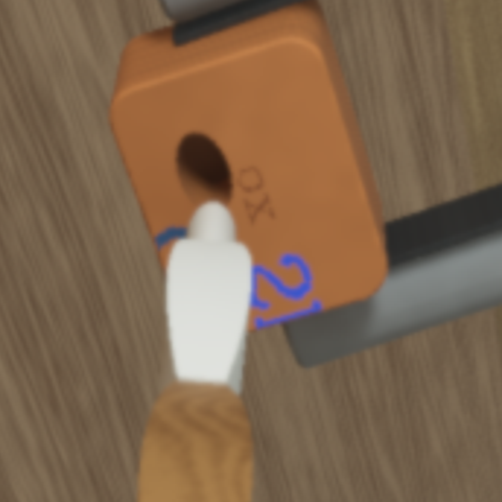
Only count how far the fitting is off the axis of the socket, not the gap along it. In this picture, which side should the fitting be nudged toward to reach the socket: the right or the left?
It should be nudged toward the left.
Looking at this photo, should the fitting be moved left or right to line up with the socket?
It should be moved left.
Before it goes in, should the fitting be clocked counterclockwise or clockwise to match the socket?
counterclockwise
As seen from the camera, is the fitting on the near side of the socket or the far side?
far
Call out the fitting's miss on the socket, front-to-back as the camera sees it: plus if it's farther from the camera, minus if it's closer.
+4.1 mm
